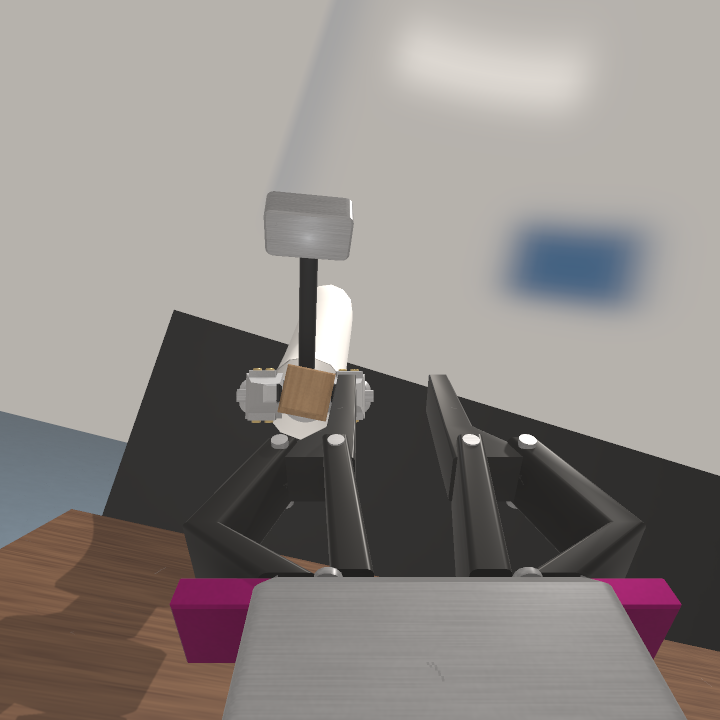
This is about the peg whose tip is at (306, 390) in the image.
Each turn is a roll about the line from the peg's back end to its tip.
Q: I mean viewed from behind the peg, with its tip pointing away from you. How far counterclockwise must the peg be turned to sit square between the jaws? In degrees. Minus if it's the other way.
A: -11
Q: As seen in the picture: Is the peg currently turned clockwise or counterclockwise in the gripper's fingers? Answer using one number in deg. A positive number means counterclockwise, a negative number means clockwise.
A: -11
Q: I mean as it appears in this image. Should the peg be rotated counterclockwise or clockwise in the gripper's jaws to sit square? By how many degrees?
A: 11° counterclockwise
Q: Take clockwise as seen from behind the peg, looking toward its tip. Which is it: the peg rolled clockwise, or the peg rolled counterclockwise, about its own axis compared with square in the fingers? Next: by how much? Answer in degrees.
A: 11° counterclockwise
